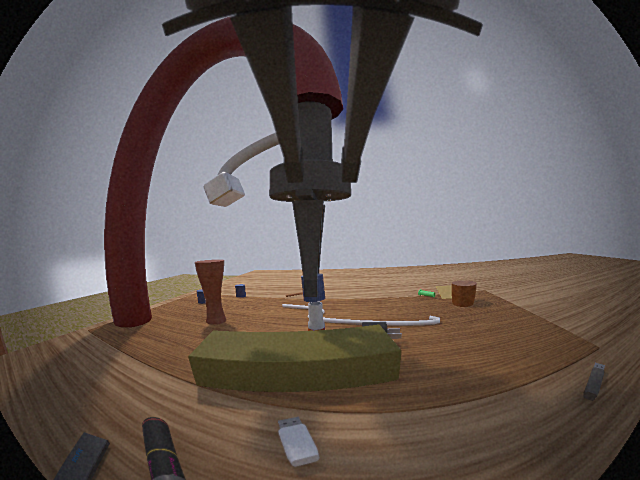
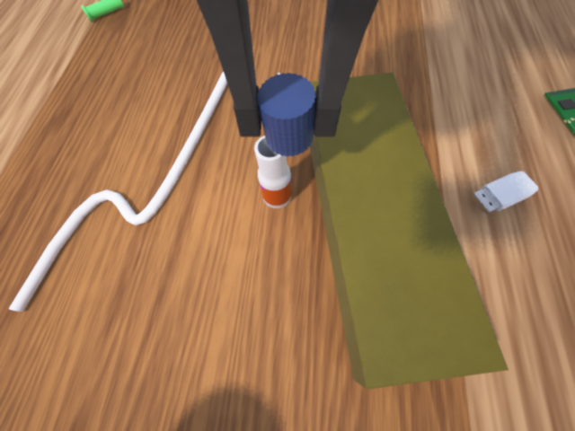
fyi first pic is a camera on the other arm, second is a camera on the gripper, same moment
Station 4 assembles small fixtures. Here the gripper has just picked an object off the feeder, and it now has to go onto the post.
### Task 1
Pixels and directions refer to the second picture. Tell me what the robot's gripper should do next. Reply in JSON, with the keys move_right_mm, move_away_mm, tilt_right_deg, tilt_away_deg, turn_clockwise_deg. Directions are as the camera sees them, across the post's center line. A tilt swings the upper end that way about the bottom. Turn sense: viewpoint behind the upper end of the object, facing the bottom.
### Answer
{"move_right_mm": -9.5, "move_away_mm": 0.3, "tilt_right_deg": 2, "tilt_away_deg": 3, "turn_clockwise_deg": 0}
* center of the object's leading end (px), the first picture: (314, 299)
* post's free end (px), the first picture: (315, 303)
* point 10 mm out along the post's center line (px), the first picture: (314, 294)
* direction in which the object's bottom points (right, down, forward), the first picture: [0.10, 0.99, 0.00]
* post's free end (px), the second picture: (270, 146)
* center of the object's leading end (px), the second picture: (289, 135)
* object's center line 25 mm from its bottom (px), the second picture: (286, 95)
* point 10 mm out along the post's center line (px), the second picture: (268, 133)
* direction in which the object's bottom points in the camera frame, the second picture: [0.06, 0.35, 0.94]
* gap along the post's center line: 7.2 mm
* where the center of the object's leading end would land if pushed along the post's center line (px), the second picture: (289, 145)
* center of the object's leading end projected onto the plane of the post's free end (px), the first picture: (314, 306)
